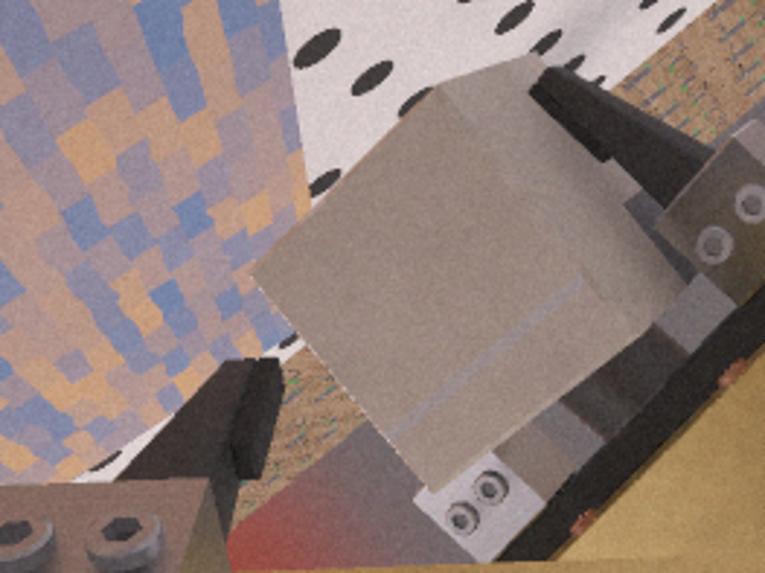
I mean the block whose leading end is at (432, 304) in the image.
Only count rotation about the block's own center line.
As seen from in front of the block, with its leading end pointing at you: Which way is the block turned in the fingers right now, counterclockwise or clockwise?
Clockwise
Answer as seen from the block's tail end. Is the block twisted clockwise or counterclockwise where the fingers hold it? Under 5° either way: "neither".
Counterclockwise
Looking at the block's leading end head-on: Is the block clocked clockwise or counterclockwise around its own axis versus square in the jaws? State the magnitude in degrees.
Clockwise, 9°
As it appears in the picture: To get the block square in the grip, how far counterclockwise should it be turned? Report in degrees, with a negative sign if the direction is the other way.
9
